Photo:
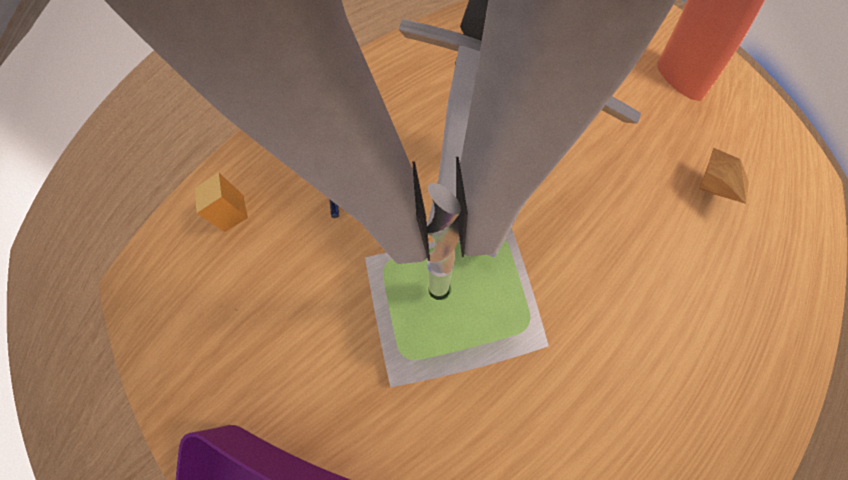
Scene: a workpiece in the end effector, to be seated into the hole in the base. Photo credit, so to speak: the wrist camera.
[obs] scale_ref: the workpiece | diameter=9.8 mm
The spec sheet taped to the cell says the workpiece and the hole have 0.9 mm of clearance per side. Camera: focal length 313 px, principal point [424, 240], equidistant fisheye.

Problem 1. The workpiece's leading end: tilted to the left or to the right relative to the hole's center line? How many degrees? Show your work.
Leading end at [438, 286]
50 mm back along its center line: [440, 254]
If it were straight, that would be at [435, 254]
The difference has a component of 5.7 px to the right
At about 3.0 px/mm, that's 5.7 / 3.0 = 1.9 mm
Its top leans asin(1.9 / 50) = 2° that way, so its leading end points to the left
Final answer: 2 degrees left
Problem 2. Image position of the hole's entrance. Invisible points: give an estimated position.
[439, 288]
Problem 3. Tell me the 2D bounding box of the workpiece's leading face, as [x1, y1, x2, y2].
[430, 278, 446, 294]
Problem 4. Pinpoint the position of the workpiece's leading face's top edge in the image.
[438, 278]
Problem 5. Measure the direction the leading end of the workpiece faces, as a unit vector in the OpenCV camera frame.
[0.03, 0.35, 0.93]
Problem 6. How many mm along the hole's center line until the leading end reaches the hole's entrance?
Can't tell exactly from nearly end-on: about 7 to 24 mm. A side view would help.
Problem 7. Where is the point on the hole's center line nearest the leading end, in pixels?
[438, 284]
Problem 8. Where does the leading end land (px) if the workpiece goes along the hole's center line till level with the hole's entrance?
[439, 290]
